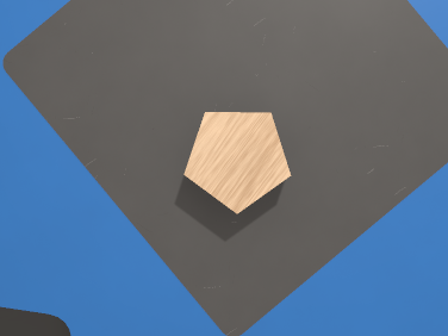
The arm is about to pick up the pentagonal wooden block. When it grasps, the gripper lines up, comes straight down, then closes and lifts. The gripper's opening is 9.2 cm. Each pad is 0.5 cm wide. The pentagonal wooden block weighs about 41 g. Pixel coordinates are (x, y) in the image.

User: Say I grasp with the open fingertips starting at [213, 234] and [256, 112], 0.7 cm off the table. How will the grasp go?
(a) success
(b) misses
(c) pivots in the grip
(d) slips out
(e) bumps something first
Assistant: a
